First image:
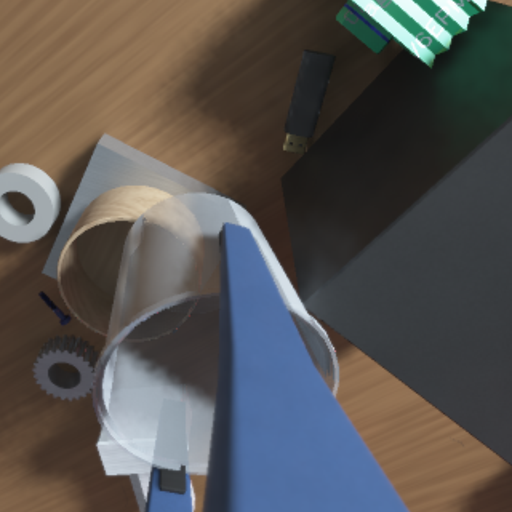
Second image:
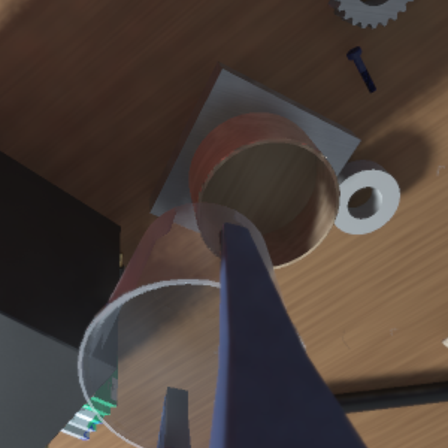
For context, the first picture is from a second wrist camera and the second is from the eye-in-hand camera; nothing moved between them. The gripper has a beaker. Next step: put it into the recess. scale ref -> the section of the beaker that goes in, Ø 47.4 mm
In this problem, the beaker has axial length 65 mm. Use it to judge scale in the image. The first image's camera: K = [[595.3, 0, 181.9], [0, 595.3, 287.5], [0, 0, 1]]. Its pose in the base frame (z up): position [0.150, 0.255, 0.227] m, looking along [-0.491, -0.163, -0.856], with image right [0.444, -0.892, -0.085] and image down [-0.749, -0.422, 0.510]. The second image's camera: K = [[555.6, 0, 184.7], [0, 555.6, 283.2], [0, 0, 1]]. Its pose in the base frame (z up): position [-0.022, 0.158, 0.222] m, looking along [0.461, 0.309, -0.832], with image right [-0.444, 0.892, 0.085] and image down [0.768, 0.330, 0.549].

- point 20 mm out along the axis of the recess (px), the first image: x=117, y=313
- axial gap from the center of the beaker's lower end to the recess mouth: 8.8 mm

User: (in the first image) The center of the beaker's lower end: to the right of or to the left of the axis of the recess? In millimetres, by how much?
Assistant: 20.3 mm right
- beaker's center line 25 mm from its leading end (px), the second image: x=199, y=300

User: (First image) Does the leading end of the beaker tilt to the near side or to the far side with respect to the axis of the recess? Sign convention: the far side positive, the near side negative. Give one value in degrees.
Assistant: -1

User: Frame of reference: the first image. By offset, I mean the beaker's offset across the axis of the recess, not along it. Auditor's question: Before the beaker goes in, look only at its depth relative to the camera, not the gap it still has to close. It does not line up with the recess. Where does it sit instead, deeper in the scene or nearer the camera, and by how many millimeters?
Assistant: Nearer the camera, 21.5 mm
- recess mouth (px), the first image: x=127, y=283
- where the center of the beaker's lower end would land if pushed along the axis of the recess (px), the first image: x=195, y=245
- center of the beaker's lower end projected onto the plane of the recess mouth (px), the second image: x=200, y=251
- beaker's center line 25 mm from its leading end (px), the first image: x=201, y=300
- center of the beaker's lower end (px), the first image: x=194, y=257
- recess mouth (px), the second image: x=268, y=209
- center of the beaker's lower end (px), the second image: x=202, y=263

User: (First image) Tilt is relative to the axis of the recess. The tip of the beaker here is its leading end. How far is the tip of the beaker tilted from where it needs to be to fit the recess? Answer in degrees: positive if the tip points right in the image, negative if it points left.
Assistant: -9°

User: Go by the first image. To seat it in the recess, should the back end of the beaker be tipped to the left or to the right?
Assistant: left
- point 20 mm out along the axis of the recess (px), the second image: x=281, y=235
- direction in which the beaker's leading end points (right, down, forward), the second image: [0.07, -0.50, 0.86]

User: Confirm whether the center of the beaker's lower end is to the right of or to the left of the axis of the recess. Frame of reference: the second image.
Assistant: left

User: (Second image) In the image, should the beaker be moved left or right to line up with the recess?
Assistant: Right
